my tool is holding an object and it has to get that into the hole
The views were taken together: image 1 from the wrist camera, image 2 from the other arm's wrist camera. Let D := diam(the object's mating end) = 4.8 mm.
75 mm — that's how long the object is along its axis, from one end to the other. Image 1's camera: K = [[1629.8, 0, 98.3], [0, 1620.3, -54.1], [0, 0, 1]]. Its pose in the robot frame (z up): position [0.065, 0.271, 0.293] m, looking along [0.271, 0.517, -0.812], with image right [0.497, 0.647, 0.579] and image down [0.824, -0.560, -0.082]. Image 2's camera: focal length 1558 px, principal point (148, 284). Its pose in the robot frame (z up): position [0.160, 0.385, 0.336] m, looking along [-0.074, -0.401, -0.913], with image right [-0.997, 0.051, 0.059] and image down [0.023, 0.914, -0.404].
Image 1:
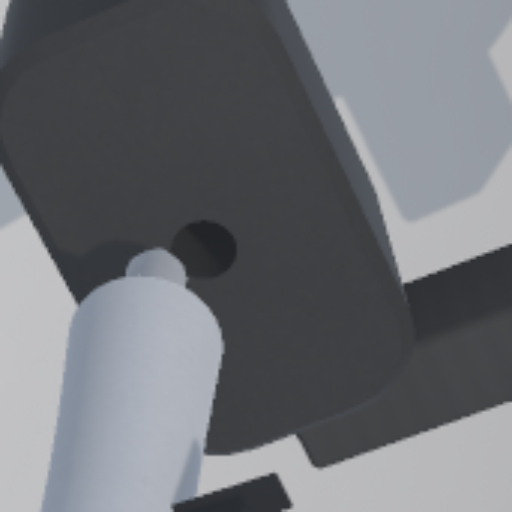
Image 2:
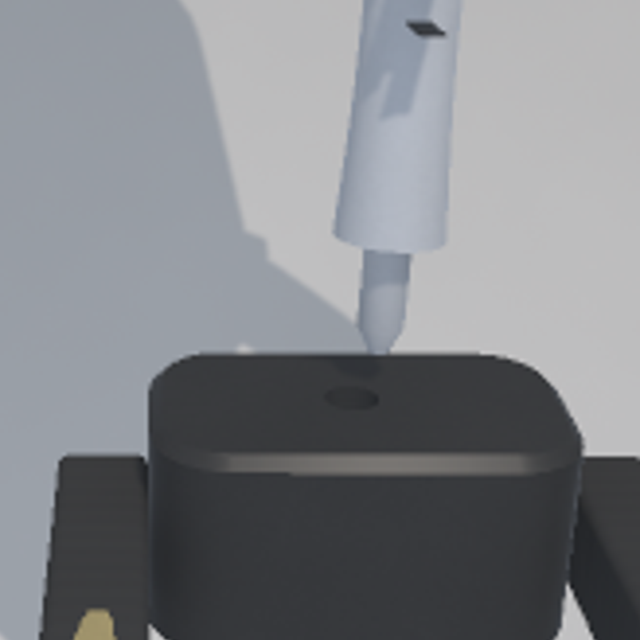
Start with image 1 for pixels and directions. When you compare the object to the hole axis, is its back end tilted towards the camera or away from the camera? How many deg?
0 degrees
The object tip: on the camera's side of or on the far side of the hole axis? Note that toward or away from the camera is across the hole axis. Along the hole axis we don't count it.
Camera's side
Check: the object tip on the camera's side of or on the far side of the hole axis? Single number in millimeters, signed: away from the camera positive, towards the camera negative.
-1.5
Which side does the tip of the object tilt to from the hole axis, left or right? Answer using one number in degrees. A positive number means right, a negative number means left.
+5
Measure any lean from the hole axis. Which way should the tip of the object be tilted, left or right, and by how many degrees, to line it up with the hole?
Left, 5 degrees
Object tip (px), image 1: (158, 259)
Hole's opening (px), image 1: (203, 250)
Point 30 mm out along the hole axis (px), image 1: (219, 478)
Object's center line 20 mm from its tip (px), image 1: (135, 404)
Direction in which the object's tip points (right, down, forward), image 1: [0.12, -0.32, 0.94]
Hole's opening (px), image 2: (351, 398)
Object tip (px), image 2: (377, 351)
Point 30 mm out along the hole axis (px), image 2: (369, 116)
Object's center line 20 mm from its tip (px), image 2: (396, 163)
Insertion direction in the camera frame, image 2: [-0.01, 0.92, 0.38]
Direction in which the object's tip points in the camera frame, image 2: [-0.05, 0.95, 0.31]
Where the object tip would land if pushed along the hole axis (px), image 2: (375, 386)
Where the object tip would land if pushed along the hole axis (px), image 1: (158, 235)
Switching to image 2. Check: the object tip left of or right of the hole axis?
Right
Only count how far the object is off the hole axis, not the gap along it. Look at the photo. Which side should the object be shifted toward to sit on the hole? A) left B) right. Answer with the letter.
A
